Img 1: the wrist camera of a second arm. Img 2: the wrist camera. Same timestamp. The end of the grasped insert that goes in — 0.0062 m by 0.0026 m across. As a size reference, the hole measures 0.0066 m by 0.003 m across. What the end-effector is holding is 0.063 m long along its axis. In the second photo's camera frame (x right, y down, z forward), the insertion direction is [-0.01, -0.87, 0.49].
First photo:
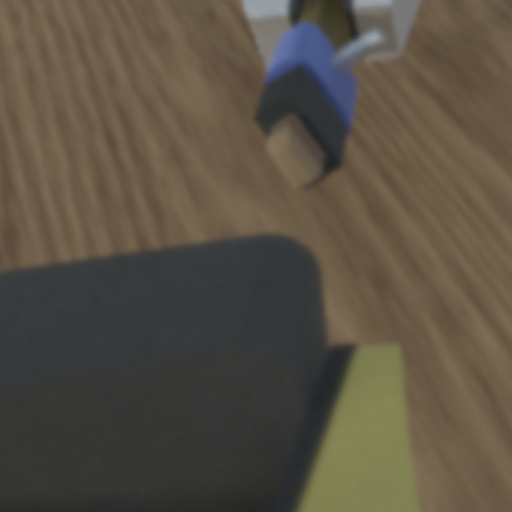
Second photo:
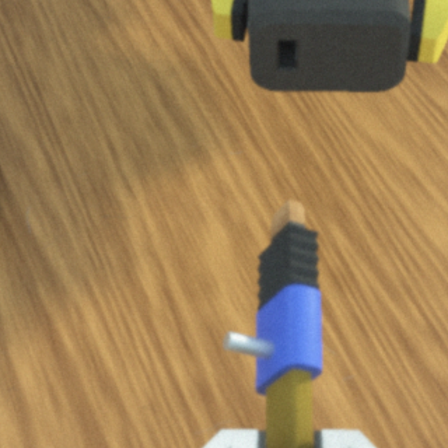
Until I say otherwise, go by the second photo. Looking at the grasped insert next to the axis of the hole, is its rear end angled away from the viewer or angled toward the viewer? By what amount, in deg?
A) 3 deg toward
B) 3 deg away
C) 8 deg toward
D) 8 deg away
B

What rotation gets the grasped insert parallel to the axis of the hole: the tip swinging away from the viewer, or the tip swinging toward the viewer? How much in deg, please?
3 deg away

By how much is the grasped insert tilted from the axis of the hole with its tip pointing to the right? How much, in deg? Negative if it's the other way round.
0

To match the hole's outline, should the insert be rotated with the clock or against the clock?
against

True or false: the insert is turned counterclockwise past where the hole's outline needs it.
False

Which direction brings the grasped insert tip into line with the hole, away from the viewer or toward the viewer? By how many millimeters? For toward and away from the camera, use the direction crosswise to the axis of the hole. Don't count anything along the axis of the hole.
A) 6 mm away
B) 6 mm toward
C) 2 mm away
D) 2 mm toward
D

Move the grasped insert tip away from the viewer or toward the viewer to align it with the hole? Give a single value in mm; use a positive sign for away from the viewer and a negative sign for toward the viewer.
-2

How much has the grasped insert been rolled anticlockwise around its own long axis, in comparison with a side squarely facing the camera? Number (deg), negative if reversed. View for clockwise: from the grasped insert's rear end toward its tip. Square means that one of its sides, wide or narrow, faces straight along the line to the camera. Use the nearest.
-28

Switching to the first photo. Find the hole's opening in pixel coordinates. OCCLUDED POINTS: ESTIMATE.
(246, 322)

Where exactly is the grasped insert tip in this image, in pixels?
(291, 168)

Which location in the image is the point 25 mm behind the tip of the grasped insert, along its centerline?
(314, 79)

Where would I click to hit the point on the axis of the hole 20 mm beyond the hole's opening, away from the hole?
(277, 197)

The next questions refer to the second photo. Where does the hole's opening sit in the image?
(287, 55)

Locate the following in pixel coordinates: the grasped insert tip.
(287, 208)

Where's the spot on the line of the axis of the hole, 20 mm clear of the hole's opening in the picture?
(287, 149)

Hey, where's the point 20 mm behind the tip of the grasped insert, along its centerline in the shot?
(288, 322)

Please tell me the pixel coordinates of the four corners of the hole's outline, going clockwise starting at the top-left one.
(278, 41), (296, 41), (296, 69), (278, 69)

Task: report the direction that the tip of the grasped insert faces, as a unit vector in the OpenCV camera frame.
[-0.01, -0.89, 0.45]

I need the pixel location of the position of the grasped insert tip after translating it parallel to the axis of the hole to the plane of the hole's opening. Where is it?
(287, 65)

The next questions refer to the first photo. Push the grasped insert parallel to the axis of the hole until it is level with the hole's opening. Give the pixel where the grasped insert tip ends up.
(248, 346)

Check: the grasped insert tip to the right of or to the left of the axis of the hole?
right

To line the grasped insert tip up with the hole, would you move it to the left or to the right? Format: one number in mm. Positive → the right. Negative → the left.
-1
